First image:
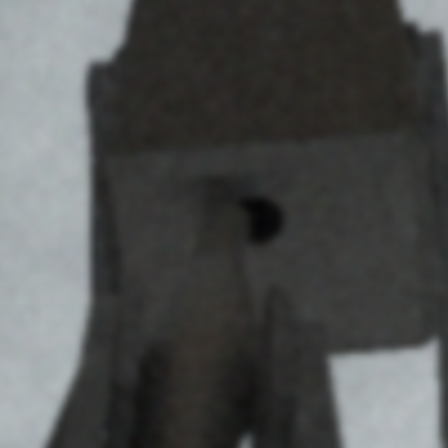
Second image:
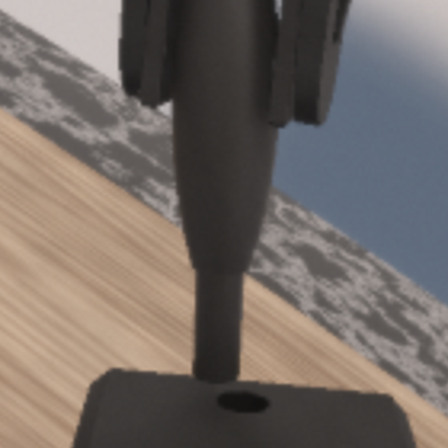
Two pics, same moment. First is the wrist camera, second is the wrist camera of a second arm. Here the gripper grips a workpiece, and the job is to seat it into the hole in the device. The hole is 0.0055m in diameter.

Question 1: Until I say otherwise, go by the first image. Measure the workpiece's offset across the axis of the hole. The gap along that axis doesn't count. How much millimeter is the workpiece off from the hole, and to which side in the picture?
3.1 mm to the left
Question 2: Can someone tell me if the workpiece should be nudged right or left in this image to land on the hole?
It should be nudged right.
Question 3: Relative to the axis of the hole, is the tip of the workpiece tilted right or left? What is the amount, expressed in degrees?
3 deg right
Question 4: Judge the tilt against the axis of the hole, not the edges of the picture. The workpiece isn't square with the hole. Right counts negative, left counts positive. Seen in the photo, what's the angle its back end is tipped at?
3°
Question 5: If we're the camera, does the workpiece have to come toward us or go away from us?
away from us
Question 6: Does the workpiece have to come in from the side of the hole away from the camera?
No
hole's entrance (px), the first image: (256, 220)
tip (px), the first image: (225, 221)
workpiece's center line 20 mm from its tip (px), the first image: (206, 326)
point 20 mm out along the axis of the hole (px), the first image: (253, 326)
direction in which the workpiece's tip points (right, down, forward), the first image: [0.18, -0.30, 0.94]
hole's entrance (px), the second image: (242, 401)
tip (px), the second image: (215, 375)
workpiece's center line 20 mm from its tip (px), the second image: (223, 182)
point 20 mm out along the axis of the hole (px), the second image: (263, 210)
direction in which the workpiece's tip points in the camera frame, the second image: [0.00, 0.93, 0.38]
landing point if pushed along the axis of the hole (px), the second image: (214, 393)
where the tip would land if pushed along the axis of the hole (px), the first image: (226, 212)
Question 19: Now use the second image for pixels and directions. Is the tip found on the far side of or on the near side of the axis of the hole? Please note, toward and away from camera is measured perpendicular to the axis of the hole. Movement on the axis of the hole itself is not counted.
far side
